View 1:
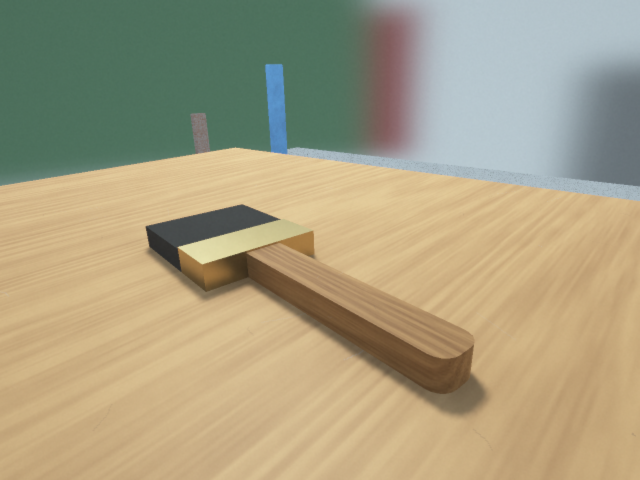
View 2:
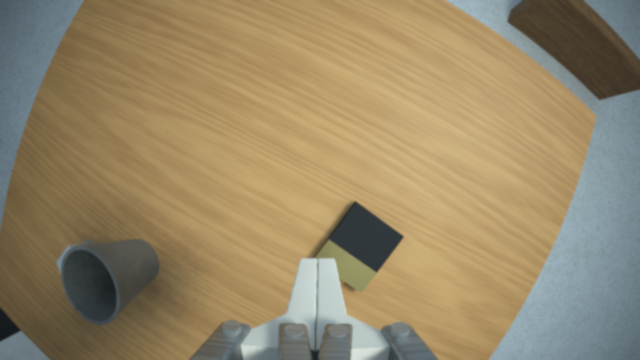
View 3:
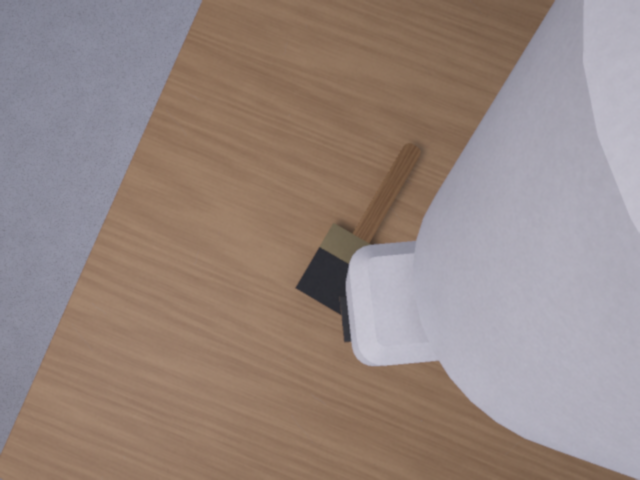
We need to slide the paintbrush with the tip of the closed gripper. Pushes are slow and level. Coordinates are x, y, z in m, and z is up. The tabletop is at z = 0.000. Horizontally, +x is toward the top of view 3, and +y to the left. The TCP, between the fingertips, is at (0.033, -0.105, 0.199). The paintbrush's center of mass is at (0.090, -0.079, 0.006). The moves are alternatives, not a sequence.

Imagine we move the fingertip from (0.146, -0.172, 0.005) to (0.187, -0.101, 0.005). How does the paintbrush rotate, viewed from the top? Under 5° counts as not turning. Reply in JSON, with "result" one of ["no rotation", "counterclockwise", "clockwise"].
{"result": "counterclockwise"}

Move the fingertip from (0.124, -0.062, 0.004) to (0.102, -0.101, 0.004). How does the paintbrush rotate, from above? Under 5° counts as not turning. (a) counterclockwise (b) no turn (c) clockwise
c

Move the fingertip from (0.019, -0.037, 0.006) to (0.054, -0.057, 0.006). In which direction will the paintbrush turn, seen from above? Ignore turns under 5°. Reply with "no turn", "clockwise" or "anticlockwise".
no turn

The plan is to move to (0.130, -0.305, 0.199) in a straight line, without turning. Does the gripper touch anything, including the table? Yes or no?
No

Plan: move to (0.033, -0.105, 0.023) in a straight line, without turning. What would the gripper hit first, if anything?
Nothing

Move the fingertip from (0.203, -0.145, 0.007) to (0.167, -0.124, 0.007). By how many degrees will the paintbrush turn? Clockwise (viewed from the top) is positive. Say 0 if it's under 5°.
0

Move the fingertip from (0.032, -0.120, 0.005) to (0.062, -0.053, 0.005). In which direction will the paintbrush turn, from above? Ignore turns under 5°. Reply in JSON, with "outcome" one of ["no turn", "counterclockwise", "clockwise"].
{"outcome": "clockwise"}

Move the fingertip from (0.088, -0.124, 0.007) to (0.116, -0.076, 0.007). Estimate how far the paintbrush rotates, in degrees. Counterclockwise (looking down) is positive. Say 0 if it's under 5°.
25

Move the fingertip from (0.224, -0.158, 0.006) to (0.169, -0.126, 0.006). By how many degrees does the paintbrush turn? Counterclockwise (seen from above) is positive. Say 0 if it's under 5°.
0

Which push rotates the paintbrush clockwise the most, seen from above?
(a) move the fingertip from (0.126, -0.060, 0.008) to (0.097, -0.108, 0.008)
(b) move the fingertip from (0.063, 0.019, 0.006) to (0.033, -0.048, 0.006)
(a)
